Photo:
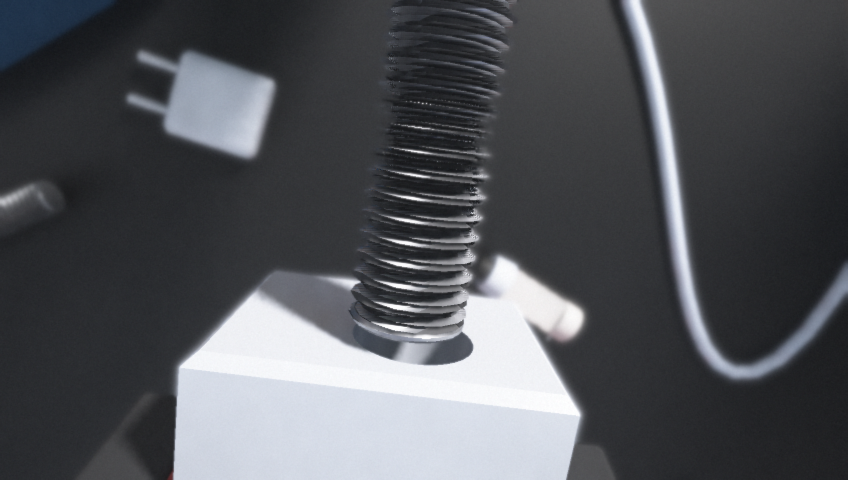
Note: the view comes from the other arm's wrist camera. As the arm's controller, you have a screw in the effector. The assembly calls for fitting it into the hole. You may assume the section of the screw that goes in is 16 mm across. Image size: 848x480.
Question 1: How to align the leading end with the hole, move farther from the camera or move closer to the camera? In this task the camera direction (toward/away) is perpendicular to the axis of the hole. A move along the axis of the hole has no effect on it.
Farther
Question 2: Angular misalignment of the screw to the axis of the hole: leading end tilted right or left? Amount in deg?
0°
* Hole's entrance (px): (413, 336)
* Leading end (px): (406, 320)
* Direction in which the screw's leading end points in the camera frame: [-0.15, 0.97, 0.21]
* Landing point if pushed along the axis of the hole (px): (403, 339)
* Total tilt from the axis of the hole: 0°
